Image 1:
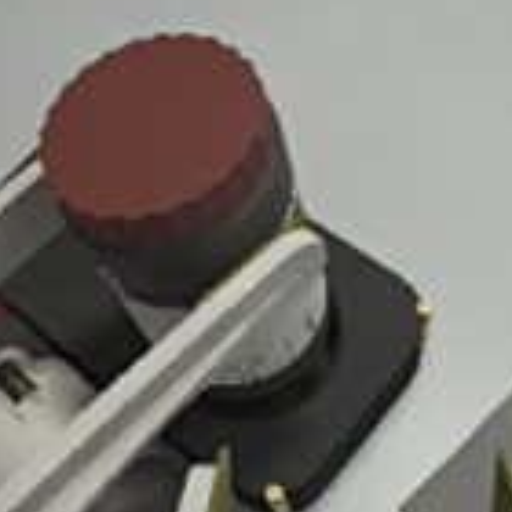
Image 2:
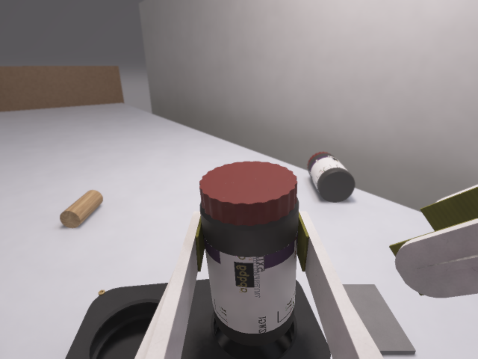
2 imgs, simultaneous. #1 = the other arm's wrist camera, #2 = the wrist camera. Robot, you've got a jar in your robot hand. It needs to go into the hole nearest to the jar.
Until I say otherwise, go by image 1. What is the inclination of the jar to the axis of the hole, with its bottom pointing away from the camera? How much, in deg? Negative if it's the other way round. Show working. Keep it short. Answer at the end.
If it were straight, the jar would be seen about 27° from end-on
It's seen about 29° from end-on
Its upper end leans 29 - 27 = 2° further from the camera, so its bottom points nearer to the camera
Answer: -2
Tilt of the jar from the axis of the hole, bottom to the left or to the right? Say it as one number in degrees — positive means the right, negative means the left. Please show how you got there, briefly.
Bottom at (243, 318)
50 mm back along its center line: (204, 236)
If it were straight, that would be at (217, 237)
The difference has a component of 12.4 px to the left
At about 3.75 px/mm, that's 12.4 / 3.75 = 3.3 mm
Its upper end leans asin(3.3 / 50) = 4° that way, so its bottom points to the right
Answer: +4
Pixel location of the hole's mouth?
(251, 334)
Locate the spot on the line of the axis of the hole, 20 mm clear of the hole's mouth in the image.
(242, 307)
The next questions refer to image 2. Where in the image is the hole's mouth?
(253, 321)
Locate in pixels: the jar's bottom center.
(253, 308)
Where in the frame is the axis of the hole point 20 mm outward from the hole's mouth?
(254, 300)
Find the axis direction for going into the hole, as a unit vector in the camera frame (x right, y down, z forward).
[0.00, 0.92, 0.39]
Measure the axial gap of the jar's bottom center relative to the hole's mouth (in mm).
12.8 mm
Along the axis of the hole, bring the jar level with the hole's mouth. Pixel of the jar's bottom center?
(253, 322)
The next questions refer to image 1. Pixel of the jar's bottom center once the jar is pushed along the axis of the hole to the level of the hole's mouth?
(249, 335)
